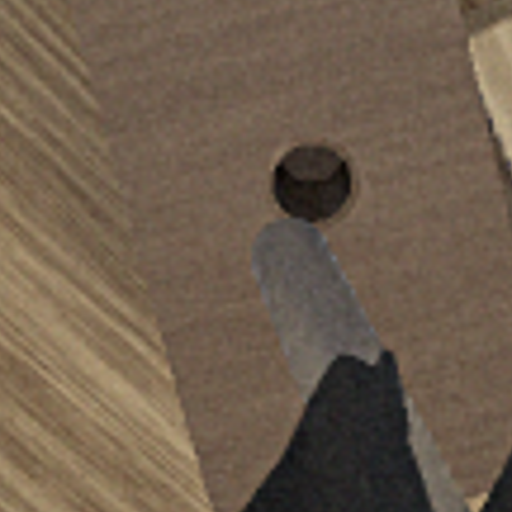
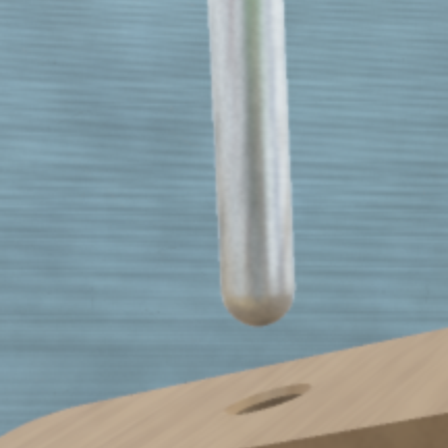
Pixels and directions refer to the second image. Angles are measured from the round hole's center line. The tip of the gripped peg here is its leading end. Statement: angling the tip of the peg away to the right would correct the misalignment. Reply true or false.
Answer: true
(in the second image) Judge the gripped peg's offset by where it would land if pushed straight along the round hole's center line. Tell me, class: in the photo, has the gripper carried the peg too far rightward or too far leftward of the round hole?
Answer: It has carried it too far rightward.
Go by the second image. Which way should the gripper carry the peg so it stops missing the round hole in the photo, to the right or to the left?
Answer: It should carry it to the left.
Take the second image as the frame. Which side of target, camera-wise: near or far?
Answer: Near.
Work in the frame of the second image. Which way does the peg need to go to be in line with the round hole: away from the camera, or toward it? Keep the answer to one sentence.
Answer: It needs to go away from the camera.
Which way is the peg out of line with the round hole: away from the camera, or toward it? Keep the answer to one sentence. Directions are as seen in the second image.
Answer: It is out of line toward the camera.
